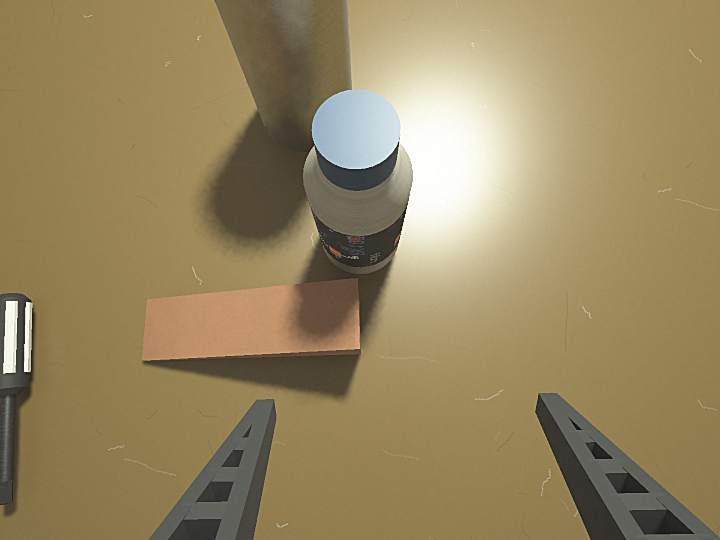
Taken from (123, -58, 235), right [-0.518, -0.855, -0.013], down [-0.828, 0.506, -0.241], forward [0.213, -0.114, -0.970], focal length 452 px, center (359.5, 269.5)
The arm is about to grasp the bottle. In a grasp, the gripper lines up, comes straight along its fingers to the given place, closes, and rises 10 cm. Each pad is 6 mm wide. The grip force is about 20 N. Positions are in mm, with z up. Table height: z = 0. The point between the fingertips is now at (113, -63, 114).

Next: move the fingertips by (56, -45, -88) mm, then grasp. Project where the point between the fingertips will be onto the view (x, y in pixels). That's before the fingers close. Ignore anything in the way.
(406, 242)

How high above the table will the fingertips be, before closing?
26 mm

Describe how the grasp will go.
A finger hits the bottle on the way in.

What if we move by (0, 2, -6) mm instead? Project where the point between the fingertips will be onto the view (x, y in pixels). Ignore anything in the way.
(398, 407)

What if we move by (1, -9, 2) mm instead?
(434, 382)

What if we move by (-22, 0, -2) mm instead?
(453, 484)

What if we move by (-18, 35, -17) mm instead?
(330, 527)

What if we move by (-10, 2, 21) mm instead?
(433, 459)

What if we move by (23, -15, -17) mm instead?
(403, 309)
